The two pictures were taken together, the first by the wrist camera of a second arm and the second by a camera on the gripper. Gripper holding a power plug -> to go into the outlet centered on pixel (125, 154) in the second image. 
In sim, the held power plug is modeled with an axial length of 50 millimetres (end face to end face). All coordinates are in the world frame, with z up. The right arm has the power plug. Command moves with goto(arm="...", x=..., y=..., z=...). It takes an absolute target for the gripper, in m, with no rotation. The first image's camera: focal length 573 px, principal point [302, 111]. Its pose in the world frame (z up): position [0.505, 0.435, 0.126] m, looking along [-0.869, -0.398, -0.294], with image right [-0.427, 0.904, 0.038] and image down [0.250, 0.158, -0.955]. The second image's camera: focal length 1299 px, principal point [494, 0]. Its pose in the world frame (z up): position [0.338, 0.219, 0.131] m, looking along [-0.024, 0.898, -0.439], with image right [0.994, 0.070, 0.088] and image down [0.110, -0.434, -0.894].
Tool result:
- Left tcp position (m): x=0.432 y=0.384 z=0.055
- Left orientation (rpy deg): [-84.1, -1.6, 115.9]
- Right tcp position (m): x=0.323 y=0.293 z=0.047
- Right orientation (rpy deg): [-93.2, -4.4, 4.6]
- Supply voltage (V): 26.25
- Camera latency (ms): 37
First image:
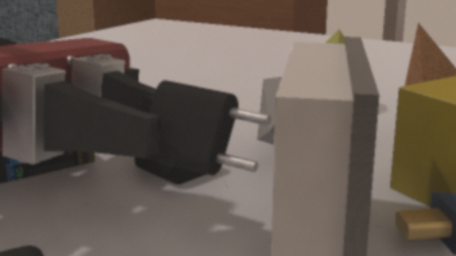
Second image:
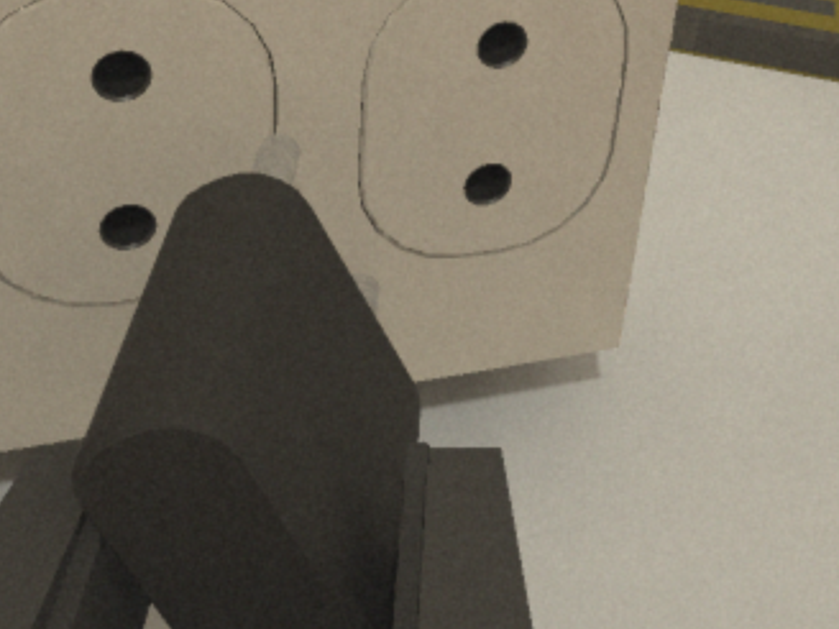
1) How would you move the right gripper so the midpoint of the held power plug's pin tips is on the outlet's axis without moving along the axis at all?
goto(arm="right", x=0.305, y=0.285, z=0.053)
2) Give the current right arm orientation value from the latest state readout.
[-93.2, -4.4, 4.6]
